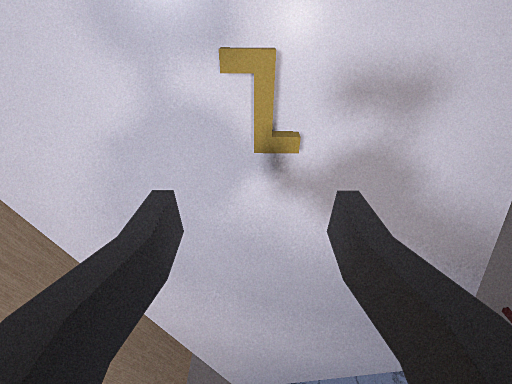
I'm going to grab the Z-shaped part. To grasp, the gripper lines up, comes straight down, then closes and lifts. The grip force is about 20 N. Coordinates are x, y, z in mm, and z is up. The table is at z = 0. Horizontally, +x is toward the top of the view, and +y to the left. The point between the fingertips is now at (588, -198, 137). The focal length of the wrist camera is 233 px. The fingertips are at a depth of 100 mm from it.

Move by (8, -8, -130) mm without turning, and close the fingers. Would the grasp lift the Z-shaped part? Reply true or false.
true
